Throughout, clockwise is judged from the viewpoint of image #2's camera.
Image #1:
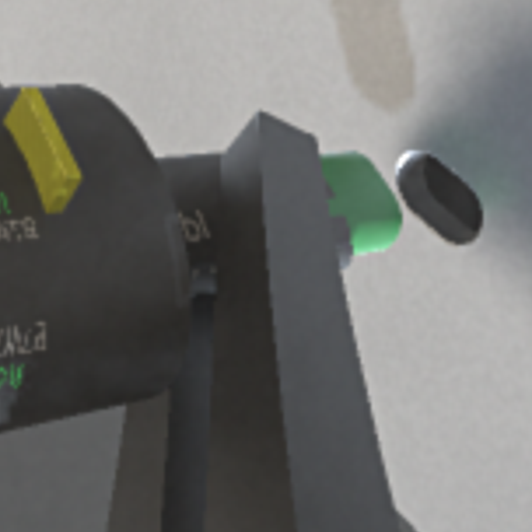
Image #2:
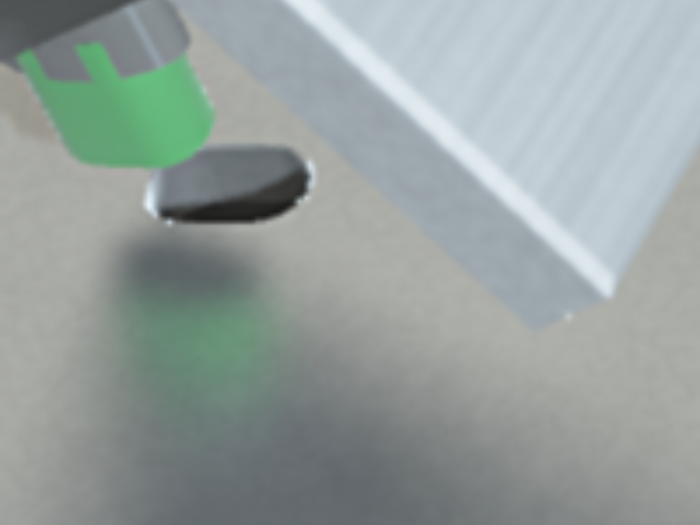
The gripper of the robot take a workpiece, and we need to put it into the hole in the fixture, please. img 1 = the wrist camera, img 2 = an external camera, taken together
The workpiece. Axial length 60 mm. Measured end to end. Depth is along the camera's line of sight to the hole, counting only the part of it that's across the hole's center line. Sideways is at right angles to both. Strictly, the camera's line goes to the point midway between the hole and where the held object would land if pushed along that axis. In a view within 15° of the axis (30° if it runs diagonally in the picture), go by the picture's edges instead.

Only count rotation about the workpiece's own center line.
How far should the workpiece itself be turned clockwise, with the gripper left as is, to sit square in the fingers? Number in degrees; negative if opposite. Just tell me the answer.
4
